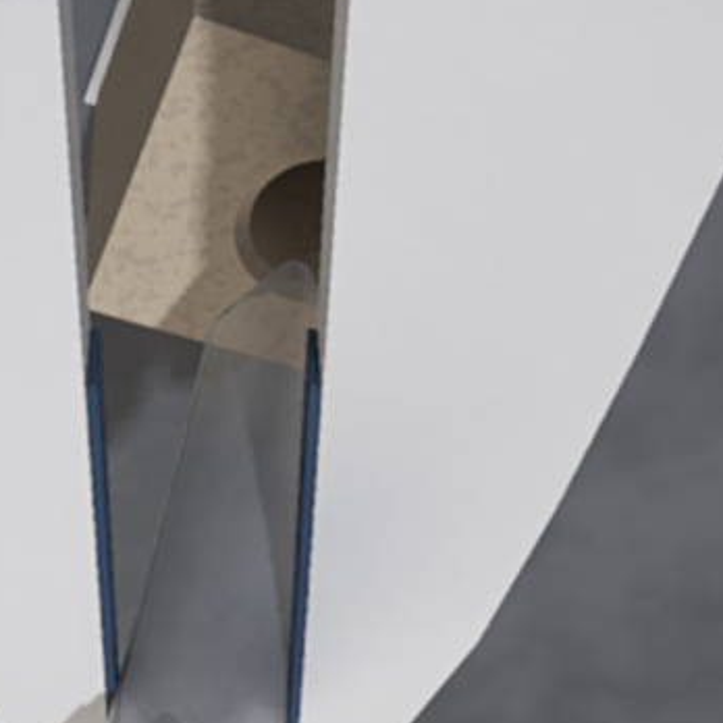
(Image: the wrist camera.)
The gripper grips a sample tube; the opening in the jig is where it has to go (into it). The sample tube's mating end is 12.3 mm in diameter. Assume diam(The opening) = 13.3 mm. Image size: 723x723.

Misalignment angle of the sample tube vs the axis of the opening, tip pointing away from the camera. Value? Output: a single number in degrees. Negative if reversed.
+1
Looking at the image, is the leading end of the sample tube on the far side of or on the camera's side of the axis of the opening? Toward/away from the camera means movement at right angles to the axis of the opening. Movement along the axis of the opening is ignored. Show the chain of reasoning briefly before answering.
Tip at [294, 274], opening at [322, 232]
Gap along the axis ≈ 3.8 mm
Pushed straight in, it lands at [293, 248]
Its miss has a component of 14.3 px away from the camera
Scale that way ≈ 9.23 px/mm
Offset = 14.3 / 9.23 = 1.5 mm
Final answer: far side
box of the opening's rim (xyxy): [249, 168, 396, 292]
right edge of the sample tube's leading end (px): [311, 275]
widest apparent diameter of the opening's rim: 148 px
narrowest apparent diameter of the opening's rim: 122 px
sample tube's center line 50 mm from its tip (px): [201, 697]
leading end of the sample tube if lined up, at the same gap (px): [324, 258]
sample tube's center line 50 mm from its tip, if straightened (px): [316, 707]
